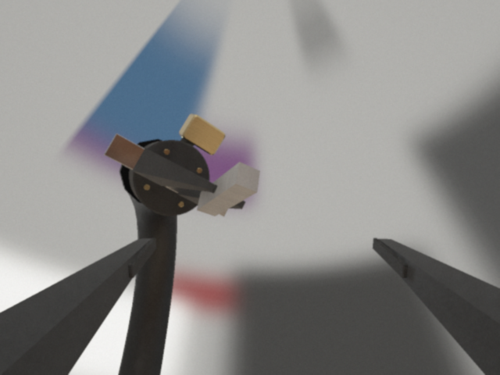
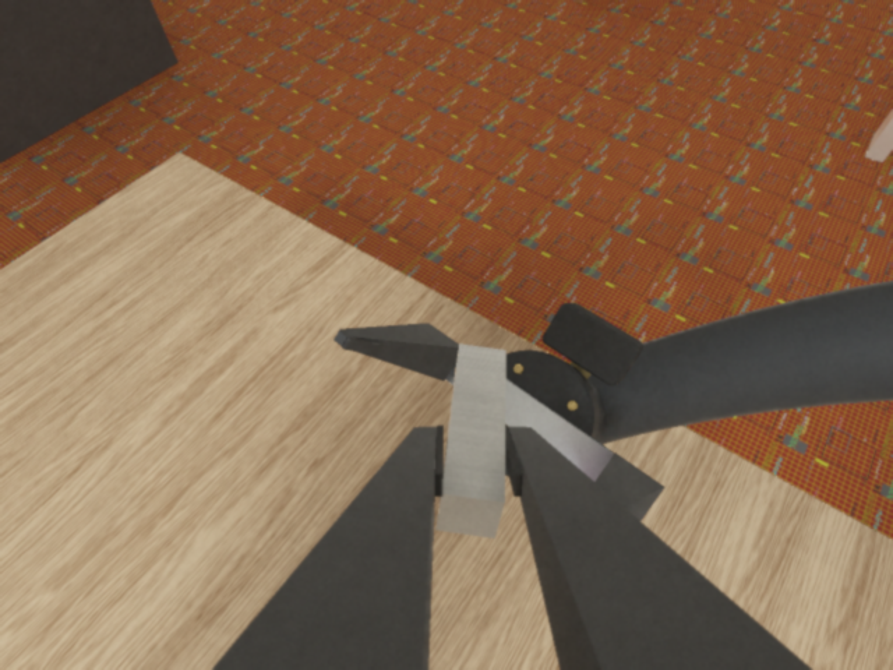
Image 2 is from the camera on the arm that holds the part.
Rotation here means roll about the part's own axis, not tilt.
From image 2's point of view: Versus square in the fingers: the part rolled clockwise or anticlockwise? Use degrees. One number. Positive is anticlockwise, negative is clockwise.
-6
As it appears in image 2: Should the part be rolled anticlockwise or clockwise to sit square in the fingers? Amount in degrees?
anticlockwise, 6°
